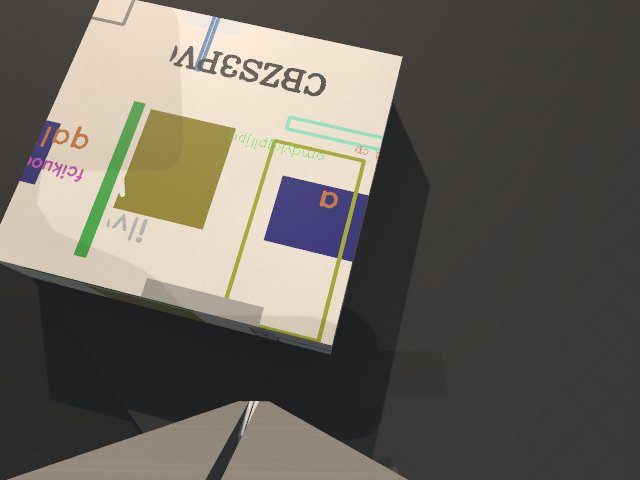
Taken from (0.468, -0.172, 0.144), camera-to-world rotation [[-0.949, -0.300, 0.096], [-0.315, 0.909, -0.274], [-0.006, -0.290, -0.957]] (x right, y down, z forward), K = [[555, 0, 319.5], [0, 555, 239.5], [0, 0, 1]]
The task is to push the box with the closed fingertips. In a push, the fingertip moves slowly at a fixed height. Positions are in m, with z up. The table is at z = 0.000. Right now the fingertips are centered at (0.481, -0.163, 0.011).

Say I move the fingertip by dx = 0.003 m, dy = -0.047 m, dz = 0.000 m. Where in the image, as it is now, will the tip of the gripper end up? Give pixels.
(306, 236)

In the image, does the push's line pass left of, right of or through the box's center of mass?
Right of it

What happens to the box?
It slides, and turns counterclockwise by about 25° (seen from above).

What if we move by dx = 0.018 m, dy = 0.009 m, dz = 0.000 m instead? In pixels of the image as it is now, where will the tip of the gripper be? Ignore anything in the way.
(167, 441)
